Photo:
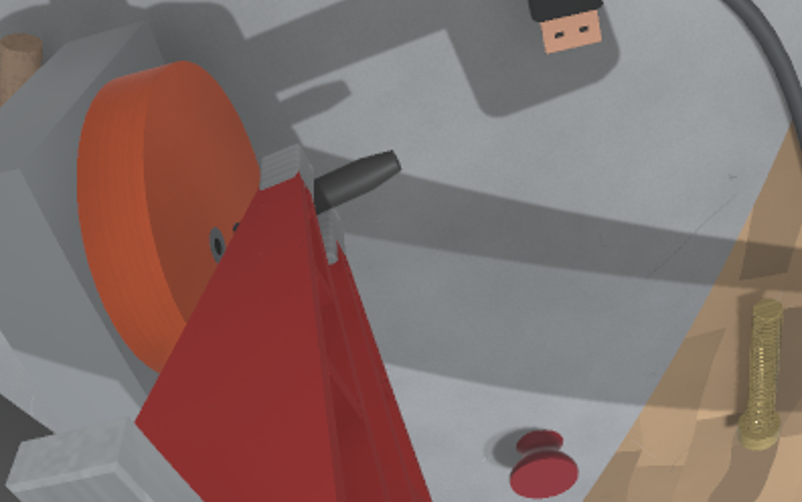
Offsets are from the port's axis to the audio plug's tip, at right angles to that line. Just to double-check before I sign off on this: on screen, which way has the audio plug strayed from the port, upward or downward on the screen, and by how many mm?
Upward, 2 mm
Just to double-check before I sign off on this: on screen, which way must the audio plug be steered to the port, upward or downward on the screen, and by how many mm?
Downward, 2 mm
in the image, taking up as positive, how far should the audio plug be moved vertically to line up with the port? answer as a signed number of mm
-2 mm
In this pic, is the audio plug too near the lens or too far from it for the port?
Too far
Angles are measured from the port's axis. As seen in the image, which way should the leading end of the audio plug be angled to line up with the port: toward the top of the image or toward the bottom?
top
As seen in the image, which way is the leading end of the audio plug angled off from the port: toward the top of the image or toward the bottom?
bottom
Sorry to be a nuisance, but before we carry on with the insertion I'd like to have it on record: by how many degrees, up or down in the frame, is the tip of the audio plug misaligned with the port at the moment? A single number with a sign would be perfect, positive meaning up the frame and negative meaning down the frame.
-11.3°
